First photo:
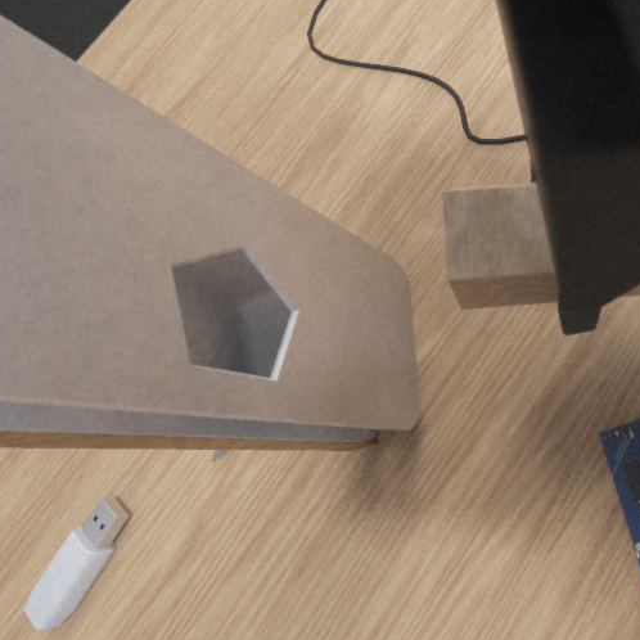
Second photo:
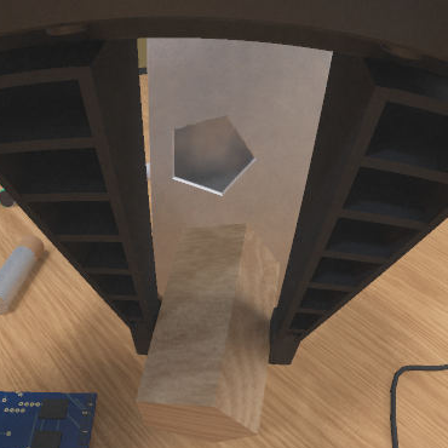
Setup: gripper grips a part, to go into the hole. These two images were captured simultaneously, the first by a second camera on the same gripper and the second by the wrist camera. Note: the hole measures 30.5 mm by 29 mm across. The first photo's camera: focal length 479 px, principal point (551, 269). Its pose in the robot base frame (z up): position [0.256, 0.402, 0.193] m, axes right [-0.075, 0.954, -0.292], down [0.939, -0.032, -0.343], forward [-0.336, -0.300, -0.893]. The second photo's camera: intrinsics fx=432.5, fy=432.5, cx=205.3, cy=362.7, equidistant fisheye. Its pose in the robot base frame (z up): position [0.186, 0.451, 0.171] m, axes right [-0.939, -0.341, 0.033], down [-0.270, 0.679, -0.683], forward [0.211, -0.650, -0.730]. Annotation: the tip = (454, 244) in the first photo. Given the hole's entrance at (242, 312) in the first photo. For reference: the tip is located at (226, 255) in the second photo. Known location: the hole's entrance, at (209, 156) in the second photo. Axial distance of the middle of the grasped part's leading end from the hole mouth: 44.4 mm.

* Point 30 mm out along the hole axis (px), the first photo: (361, 271)
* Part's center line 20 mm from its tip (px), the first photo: (540, 238)
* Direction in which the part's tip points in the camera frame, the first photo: [-1.00, 0.07, -0.05]
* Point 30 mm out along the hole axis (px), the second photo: (204, 188)
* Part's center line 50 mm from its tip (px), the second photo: (194, 417)
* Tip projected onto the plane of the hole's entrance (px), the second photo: (229, 194)
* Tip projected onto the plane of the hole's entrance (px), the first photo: (296, 298)
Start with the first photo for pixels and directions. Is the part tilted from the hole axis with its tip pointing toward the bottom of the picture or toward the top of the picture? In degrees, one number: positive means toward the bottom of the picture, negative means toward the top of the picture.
-15
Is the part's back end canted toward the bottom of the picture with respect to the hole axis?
Yes
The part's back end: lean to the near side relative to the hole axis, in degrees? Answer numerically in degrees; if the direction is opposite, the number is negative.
-12
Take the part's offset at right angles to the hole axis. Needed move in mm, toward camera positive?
17.0 mm
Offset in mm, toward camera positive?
-17.0 mm
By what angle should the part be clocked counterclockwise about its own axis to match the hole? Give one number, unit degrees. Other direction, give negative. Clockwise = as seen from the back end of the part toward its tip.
0
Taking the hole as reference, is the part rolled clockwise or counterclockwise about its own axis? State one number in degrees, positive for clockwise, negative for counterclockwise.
0
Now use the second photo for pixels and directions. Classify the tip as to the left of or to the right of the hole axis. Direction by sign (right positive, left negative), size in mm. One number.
8.7
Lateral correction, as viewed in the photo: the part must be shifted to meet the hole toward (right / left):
Left
